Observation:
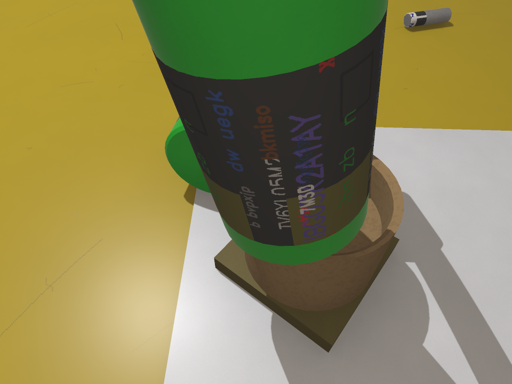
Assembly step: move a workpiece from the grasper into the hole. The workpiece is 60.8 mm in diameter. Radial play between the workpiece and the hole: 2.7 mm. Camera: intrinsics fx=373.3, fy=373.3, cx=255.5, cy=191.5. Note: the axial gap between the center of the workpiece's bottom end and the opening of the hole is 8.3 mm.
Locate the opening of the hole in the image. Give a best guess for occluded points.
(322, 189)
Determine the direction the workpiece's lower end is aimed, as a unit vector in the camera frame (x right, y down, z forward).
[0.17, 0.63, 0.76]
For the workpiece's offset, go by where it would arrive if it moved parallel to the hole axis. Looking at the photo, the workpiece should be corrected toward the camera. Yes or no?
No
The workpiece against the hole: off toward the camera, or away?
toward the camera
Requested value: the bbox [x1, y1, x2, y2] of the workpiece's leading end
[228, 155, 361, 262]
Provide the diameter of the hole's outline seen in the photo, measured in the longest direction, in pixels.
144
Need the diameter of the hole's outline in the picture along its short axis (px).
108
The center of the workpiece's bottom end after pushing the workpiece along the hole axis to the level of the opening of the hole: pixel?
(291, 214)
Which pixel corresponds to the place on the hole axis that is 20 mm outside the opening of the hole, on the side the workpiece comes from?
(329, 159)
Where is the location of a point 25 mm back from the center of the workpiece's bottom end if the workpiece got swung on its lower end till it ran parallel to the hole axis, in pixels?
(299, 161)
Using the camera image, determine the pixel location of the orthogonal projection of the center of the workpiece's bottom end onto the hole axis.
(325, 177)
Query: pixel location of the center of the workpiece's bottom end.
(293, 203)
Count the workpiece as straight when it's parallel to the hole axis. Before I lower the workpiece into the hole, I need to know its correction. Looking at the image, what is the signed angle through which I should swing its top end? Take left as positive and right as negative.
-10°
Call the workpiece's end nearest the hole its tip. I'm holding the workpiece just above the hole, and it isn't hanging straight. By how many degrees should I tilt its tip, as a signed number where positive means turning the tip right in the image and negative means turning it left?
-10°
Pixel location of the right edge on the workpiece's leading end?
(362, 209)
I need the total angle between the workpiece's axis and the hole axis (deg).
10
